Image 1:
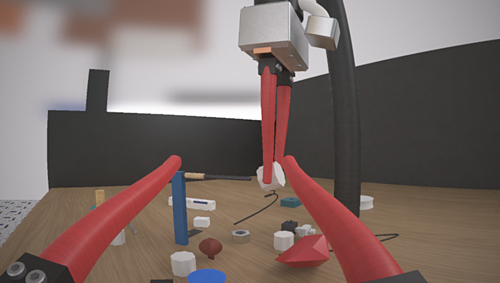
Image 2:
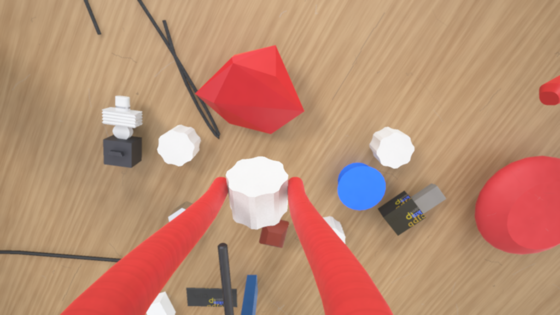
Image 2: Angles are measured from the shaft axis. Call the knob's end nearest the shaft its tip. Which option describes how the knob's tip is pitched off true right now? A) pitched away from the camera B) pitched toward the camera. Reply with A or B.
A
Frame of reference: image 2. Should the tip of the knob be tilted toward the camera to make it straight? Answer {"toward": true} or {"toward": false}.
{"toward": true}
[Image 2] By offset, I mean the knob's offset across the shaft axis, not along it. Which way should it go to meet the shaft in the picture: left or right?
Left
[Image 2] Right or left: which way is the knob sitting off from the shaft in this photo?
right
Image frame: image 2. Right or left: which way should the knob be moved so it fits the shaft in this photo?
left
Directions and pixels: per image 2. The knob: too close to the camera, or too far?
Too close
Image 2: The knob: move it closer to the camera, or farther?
Farther
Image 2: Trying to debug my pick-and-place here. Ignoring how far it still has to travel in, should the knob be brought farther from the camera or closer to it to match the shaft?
Farther
